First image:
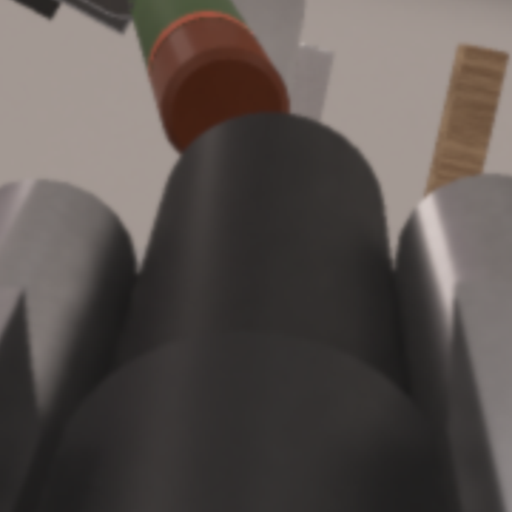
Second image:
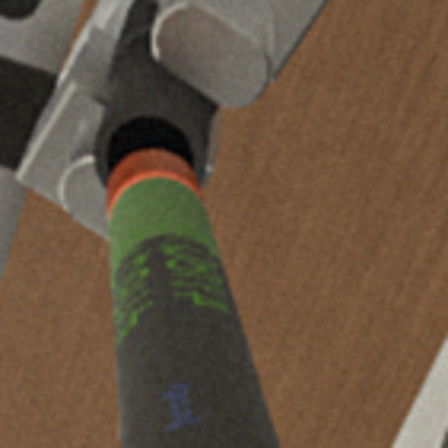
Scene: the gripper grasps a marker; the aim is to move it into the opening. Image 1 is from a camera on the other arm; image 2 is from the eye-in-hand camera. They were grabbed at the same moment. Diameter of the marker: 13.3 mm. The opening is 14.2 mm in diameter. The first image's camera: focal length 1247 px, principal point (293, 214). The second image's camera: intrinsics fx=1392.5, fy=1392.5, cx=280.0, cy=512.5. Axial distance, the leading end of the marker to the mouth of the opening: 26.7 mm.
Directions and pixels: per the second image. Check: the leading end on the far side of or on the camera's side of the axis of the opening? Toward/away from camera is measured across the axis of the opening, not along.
camera's side
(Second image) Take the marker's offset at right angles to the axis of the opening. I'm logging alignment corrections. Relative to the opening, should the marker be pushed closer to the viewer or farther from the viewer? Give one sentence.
It should be pushed farther from the viewer.
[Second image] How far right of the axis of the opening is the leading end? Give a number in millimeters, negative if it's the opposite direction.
+1.6
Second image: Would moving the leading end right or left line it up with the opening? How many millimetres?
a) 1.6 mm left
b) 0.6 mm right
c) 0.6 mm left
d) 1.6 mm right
a
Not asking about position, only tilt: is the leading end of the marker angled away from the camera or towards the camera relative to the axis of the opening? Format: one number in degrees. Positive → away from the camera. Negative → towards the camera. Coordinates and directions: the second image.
+10.2
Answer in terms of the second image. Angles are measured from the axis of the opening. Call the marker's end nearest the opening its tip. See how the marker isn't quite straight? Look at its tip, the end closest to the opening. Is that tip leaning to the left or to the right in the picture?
Left
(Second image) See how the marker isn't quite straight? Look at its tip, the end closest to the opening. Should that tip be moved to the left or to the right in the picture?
Right
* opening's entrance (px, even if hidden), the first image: (272, 218)
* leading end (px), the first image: (227, 113)
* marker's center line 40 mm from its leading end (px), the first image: (187, 25)
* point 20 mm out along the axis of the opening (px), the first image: (279, 137)
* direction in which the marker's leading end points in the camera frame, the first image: [0.18, 0.36, -0.92]
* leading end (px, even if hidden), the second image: (153, 195)
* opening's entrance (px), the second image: (149, 158)
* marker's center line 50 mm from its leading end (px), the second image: (172, 302)
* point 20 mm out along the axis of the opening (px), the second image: (139, 207)
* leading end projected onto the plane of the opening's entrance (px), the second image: (166, 130)
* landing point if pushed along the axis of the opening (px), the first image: (205, 217)
